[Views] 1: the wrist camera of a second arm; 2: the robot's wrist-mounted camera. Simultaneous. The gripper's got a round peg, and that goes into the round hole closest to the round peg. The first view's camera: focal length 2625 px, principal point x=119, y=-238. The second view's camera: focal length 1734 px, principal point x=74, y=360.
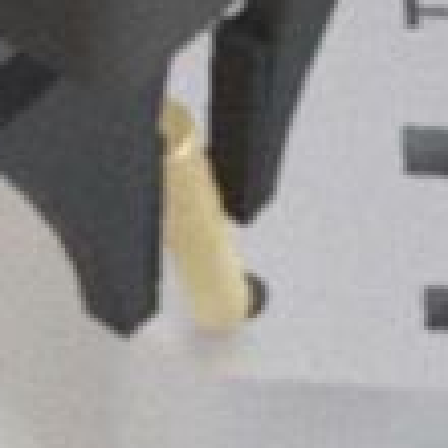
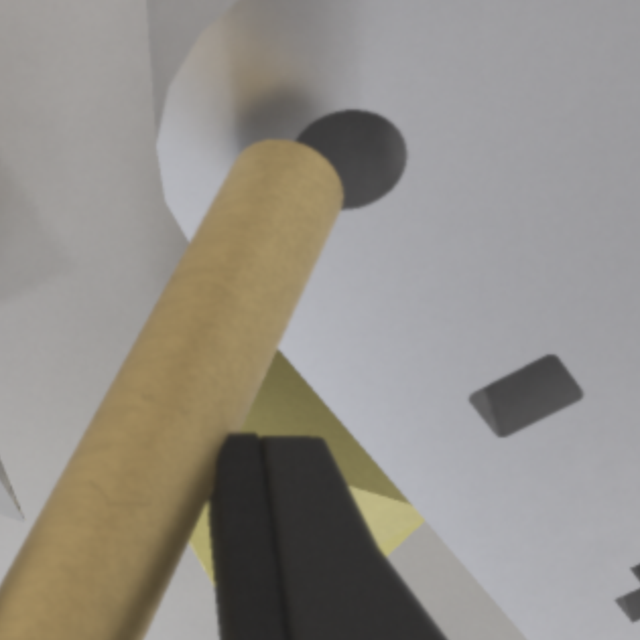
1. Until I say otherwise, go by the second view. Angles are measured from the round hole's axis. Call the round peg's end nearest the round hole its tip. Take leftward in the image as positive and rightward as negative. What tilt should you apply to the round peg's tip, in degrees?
21°
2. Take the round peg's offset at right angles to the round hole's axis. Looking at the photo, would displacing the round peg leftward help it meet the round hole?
No
